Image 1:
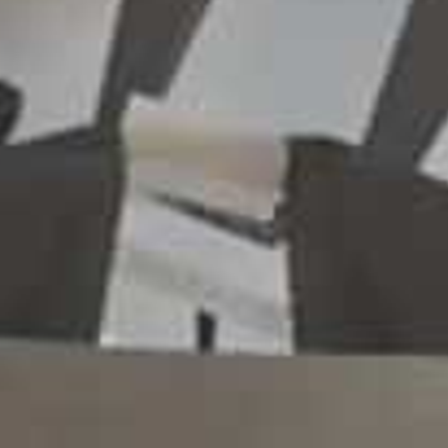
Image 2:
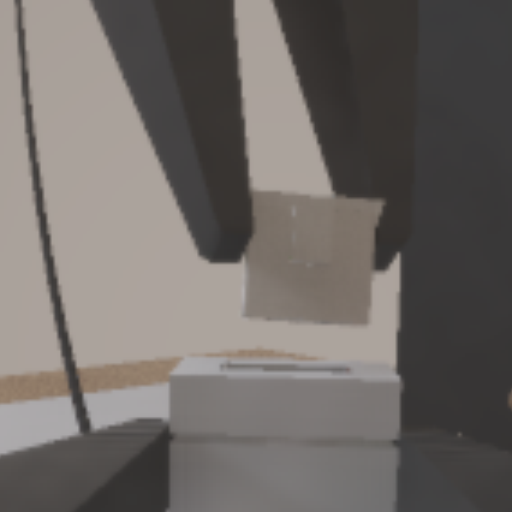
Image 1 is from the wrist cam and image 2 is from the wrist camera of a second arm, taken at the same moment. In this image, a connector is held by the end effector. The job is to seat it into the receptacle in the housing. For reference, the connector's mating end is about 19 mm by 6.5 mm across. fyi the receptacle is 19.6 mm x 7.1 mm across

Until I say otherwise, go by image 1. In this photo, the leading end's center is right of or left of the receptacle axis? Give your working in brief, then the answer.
Leading end at (207, 181), receptacle at (221, 204)
Gap along the axis ≈ 6.9 mm
Pushed straight in, it lands at (205, 196)
Its miss has a component of 17.4 px left
Scale that way ≈ 7.1 px/mm
Offset = 17.4 / 7.1 = 2.5 mm
=> left
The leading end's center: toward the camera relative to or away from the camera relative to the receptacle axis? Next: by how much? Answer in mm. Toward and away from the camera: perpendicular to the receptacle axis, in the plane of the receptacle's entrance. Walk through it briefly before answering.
Image 1: leading end at (207, 181), receptacle at (221, 204)
Image 2: leading end at (303, 322), receptacle at (285, 367)
Let g be the gap along the axis, d the offset away from image 1's camera, and s the offset to the right in image 1
s ≈ -2.4 mm
In image 1 it looks 2.6 mm out along the axis: 0.3 g + 0.95 d + 0.02 s = 2.6
In image 2 it looks 6.9 mm out along the axis: 0.99 g - 0.13 d - 0.03 s = 6.9
Solving: g = 7.0 mm, d = 0.6 mm
=> away, 0.6 mm
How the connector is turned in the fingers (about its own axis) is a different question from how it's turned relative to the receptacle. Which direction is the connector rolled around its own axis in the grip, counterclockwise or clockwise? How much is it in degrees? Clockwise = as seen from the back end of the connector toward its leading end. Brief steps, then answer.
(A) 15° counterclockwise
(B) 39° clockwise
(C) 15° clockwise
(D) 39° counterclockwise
Across its leading end, its midline runs from (141, 160) to (274, 201)
Square in the fingers, that would run from (137, 178) to (277, 183)
So it's rolled about 15° clockwise
=> C
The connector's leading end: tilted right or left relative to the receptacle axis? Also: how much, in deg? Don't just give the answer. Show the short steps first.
Leading end at (207, 181)
10 mm back along its center line: (205, 162)
If it were straight, that would be at (211, 156)
The difference has a component of 4.9 px left
At about 7.85 px/mm, that's 4.9 / 7.85 = 0.6 mm
Its back end leans asin(0.6 / 10) = 3° that way, so its leading end points right
=> right, 3°
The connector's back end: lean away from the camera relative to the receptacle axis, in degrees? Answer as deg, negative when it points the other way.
-6
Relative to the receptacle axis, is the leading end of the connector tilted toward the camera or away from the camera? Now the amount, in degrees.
away, 6°
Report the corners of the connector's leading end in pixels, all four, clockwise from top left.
(148, 138), (281, 178), (267, 223), (133, 183)
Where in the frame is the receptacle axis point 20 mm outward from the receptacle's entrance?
(231, 156)
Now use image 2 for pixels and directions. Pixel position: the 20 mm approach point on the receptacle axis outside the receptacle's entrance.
(289, 234)
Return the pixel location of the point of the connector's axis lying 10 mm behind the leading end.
(308, 256)
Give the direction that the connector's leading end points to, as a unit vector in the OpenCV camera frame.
[-0.07, 1.00, 0.01]
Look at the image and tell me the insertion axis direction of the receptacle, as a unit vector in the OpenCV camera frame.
[-0.03, 0.99, 0.12]
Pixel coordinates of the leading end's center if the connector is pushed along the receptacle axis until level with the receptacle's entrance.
(302, 368)
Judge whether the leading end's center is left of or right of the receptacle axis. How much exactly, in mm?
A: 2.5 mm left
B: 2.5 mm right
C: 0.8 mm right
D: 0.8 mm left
B
